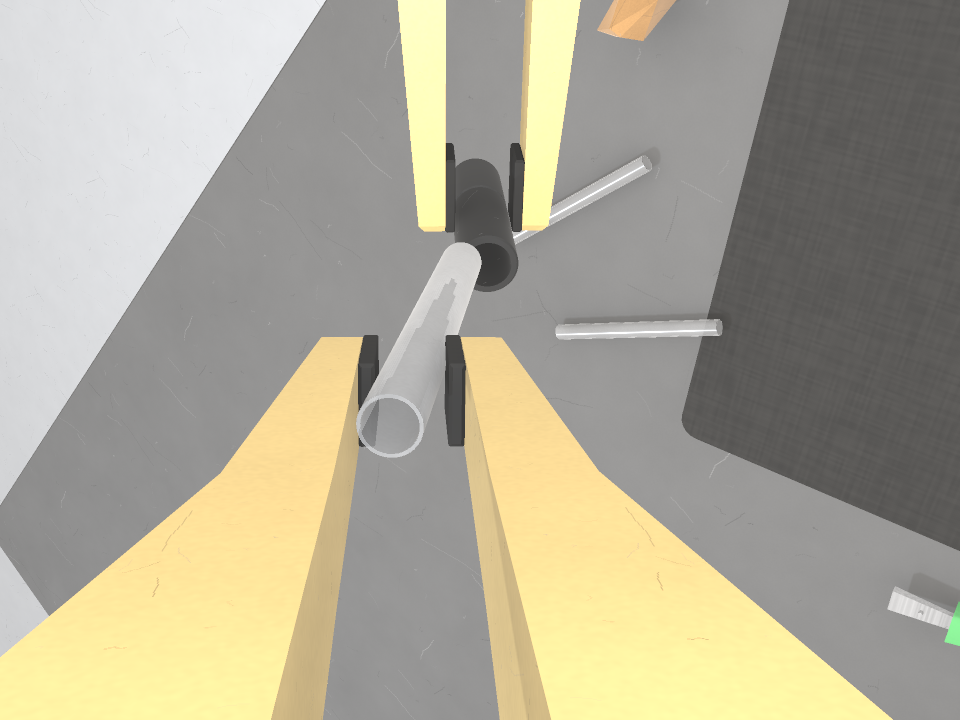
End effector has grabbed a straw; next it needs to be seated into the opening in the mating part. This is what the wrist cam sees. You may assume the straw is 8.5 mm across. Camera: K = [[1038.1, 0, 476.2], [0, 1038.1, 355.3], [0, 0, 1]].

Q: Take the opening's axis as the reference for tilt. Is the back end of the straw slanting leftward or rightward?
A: It slants leftward.

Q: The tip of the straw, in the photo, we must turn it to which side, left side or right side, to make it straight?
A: left

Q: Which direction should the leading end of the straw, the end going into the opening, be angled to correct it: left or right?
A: left

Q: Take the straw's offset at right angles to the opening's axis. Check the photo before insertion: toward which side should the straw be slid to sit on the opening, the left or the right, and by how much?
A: The right, 6 mm

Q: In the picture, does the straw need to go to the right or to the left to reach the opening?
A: It needs to go to the right.

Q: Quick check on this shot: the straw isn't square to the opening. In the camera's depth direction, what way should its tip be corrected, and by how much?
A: Toward the camera, 12°

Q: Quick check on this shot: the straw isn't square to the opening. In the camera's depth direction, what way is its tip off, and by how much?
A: Away from the camera, 12°

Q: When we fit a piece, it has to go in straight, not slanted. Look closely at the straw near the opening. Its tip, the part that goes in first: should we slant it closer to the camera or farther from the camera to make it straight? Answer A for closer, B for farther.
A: A

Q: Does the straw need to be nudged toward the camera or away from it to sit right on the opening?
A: Away from it
